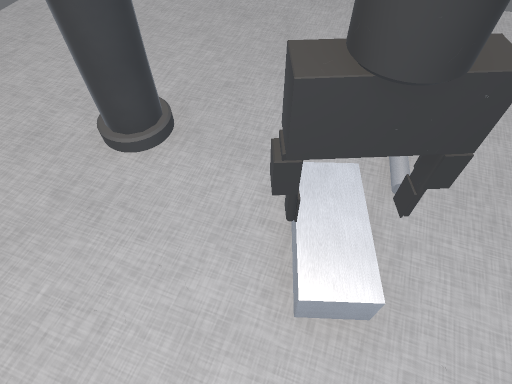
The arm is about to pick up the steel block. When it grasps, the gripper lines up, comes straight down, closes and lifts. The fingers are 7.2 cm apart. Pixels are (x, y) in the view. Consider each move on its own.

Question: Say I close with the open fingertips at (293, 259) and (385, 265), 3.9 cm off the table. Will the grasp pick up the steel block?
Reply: No.

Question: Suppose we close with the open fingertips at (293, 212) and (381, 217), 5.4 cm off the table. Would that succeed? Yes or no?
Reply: No
